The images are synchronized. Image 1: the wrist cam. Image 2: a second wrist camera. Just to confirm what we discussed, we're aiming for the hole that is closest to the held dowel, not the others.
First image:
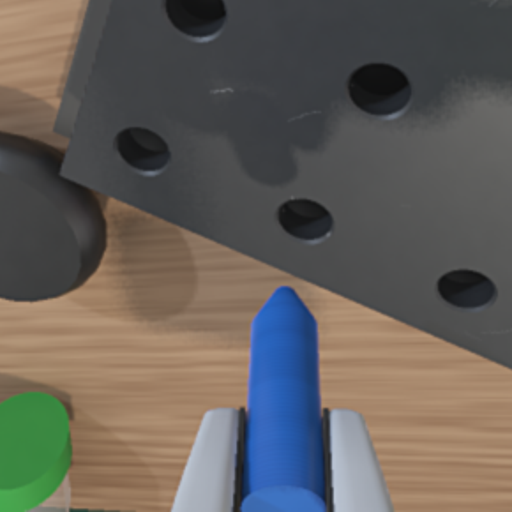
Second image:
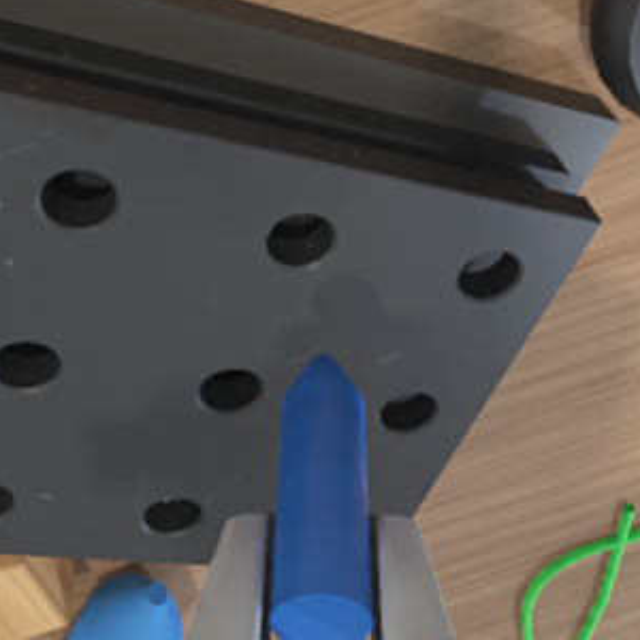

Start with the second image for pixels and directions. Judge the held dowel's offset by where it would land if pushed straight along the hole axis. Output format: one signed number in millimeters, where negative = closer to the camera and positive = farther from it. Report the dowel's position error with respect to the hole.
4

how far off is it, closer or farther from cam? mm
farther, 4 mm

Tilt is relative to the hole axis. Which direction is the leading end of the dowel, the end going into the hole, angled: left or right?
right

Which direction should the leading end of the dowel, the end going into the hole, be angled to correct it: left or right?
left

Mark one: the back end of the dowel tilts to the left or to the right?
left

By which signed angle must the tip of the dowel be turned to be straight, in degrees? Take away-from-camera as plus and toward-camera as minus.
-2°

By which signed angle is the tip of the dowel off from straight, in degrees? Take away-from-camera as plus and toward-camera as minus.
+2°
